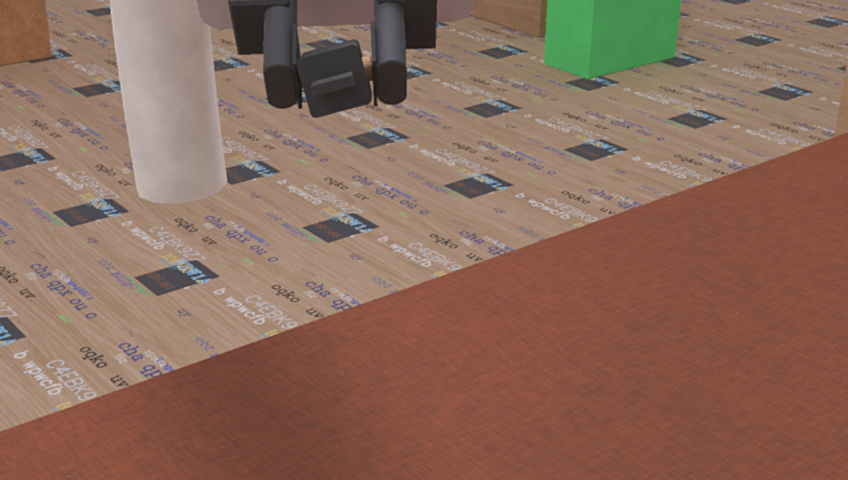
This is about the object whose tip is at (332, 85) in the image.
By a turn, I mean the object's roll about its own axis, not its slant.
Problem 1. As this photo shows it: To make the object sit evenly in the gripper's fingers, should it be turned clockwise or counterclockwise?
Clockwise
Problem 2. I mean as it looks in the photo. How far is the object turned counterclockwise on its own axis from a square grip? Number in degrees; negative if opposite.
13
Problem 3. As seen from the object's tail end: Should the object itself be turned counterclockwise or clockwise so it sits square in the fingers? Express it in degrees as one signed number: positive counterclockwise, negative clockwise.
13
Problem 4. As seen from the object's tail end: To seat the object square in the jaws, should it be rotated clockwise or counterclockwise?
Counterclockwise
